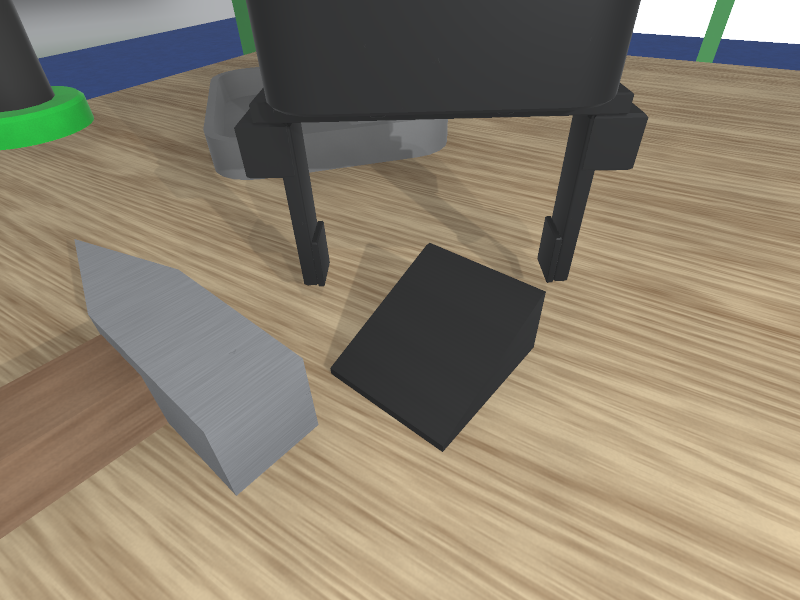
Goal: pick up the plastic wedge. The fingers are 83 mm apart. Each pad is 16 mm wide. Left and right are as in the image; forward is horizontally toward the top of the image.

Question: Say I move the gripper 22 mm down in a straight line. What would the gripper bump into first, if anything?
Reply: The table
